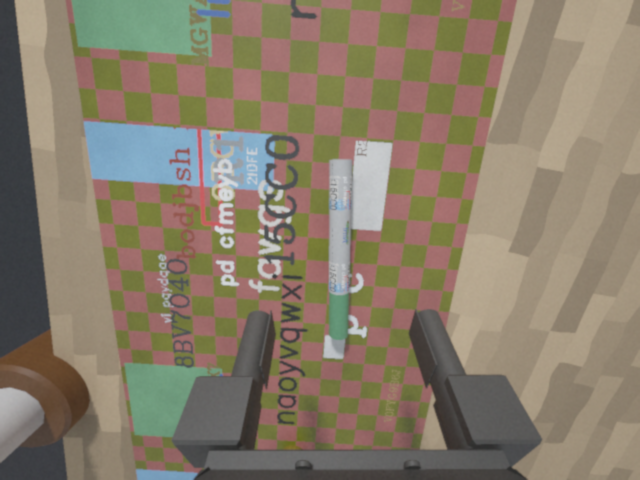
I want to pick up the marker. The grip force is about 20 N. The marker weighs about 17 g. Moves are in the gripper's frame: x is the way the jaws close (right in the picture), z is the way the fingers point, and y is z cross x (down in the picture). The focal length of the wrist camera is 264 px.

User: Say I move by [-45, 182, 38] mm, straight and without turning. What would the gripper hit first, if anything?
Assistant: The table
